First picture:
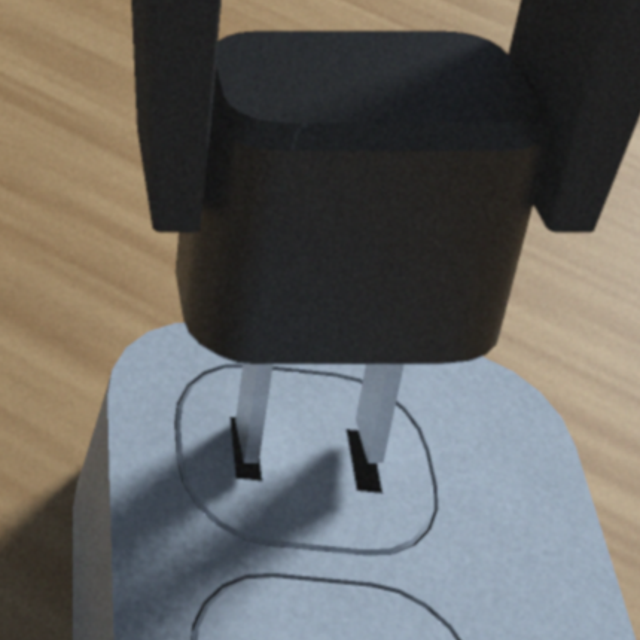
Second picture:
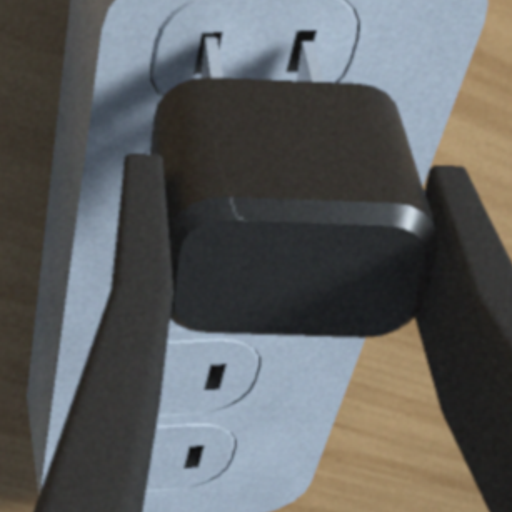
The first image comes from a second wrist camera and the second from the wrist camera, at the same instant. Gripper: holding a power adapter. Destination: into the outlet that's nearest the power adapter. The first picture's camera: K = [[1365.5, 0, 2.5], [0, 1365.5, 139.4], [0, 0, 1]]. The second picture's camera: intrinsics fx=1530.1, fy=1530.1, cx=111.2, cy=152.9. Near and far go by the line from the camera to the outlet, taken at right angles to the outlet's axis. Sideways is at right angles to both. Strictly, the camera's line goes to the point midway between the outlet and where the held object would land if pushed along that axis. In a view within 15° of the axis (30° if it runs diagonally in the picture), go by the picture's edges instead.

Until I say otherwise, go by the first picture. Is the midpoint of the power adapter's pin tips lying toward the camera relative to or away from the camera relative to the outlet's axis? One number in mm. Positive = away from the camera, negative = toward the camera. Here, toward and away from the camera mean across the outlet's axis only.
0

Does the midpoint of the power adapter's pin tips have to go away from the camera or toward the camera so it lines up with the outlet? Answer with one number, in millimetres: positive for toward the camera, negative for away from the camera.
0

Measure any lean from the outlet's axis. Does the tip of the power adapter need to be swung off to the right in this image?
No.

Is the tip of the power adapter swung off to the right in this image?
Yes.

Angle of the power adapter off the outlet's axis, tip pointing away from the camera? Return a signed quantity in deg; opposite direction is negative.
-6

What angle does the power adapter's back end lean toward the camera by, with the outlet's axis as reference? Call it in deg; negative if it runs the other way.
-6

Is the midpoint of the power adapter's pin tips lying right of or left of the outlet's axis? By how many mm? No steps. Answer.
0 mm

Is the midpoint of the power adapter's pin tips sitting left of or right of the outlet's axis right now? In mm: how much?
0 mm

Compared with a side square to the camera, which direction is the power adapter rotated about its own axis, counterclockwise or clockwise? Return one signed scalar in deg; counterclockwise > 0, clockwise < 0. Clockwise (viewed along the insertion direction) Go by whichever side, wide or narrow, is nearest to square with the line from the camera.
17
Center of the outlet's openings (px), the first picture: (305, 454)
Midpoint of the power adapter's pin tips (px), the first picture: (307, 443)
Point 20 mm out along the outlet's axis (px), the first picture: (364, 338)
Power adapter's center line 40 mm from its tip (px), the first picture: (362, 117)
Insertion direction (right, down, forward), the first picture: [-0.13, 0.71, 0.69]
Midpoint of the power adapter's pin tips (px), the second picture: (256, 58)
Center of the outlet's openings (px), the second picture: (254, 52)
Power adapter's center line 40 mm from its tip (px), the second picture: (293, 253)
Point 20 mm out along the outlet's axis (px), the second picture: (287, 164)
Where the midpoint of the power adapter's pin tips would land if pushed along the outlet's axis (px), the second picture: (254, 50)
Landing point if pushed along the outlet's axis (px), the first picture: (303, 451)

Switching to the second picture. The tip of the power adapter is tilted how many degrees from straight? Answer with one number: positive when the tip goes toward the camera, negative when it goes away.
-13°

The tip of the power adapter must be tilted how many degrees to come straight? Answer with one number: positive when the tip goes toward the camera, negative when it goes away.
+13°

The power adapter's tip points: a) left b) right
b
